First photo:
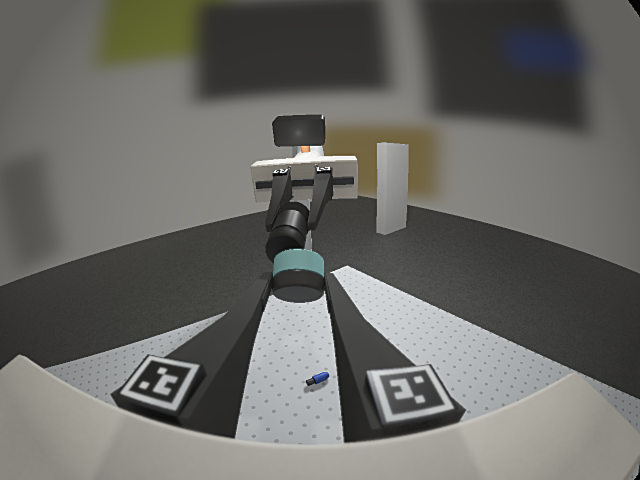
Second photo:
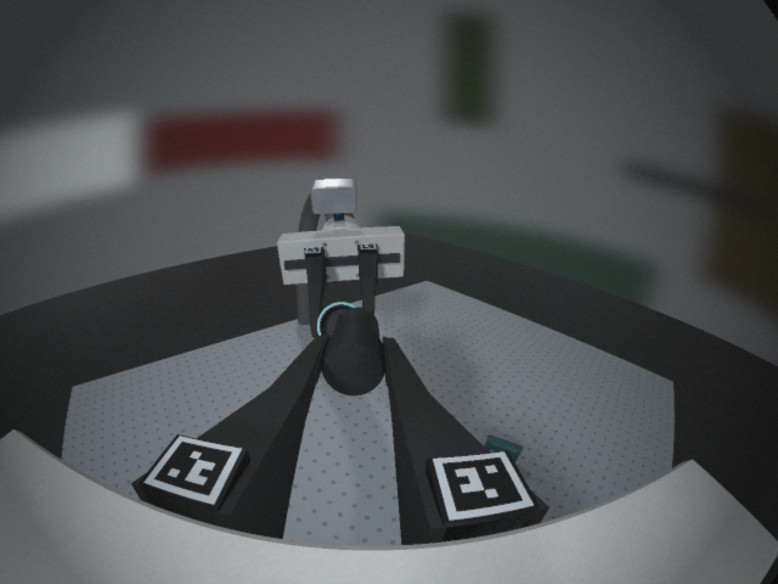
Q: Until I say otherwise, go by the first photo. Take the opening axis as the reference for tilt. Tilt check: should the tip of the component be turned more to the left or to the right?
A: right
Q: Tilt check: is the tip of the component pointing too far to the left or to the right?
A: left
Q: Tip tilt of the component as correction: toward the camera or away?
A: As correction, the tip should be tilted 27.3° away from the camera.
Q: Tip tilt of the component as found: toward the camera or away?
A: As found, the tip is tilted 27.3° toward the camera.
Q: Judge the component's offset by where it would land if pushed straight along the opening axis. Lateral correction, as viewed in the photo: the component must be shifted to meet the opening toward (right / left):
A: Right
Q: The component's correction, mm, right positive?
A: 10.5 mm
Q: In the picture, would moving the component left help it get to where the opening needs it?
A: No
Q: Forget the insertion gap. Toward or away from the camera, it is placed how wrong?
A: Too far away from the camera
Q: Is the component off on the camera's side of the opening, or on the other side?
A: the other side
